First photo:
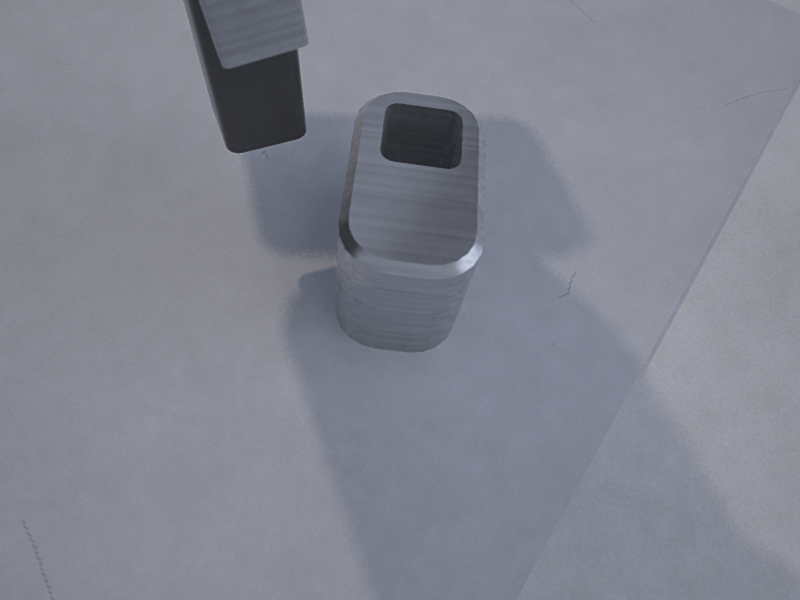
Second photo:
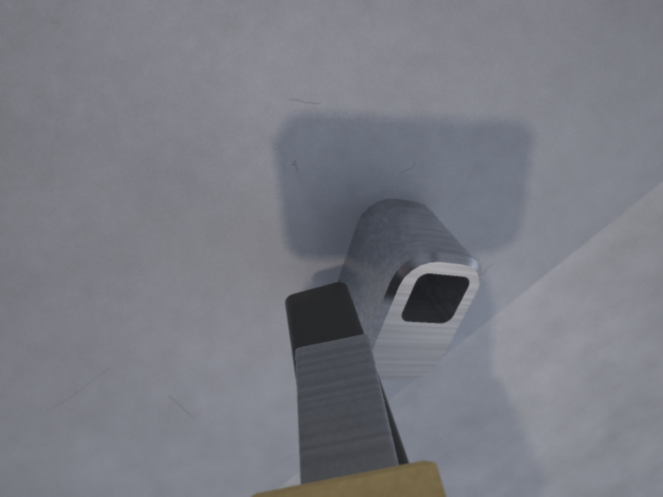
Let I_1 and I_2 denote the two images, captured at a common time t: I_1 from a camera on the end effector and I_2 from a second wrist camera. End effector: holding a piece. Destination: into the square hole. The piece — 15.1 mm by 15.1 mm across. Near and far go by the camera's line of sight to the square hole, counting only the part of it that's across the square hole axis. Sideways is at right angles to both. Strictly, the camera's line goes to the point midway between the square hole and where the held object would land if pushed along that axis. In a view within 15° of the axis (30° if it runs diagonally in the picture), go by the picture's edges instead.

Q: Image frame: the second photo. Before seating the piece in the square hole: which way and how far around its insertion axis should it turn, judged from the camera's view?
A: clockwise 26°
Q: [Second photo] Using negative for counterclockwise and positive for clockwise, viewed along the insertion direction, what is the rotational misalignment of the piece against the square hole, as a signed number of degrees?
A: -26°
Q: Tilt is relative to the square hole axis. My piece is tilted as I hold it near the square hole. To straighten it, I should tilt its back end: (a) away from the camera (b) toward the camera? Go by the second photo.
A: a
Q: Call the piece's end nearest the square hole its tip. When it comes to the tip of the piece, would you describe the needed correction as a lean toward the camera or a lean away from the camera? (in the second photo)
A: Toward
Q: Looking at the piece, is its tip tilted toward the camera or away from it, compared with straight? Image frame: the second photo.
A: away
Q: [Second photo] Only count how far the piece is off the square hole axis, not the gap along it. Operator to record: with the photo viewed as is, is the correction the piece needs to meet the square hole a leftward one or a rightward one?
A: Rightward
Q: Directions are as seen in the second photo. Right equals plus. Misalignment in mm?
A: -27 mm
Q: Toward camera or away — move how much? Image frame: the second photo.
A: 16 mm away from the camera.
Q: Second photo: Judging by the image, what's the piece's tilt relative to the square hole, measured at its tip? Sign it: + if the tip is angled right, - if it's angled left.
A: 2°
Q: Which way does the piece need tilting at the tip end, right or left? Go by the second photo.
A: Left
